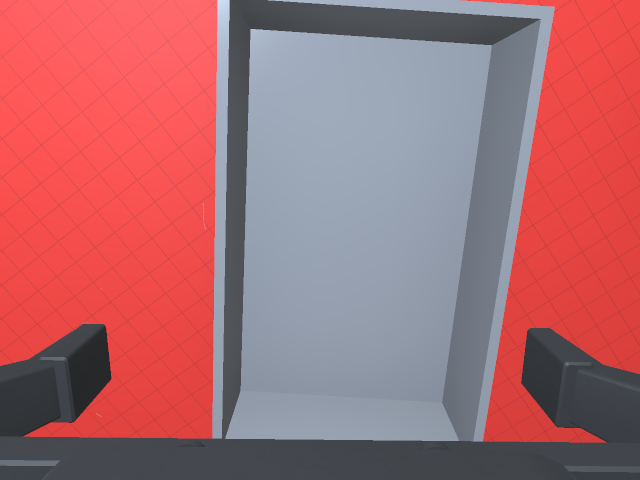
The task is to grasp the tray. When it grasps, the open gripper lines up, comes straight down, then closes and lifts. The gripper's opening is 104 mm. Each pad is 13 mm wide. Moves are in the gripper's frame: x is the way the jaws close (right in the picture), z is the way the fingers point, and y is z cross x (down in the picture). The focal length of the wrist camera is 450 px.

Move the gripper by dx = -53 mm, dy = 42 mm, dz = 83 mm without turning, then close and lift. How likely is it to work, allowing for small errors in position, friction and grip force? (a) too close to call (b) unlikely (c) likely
c
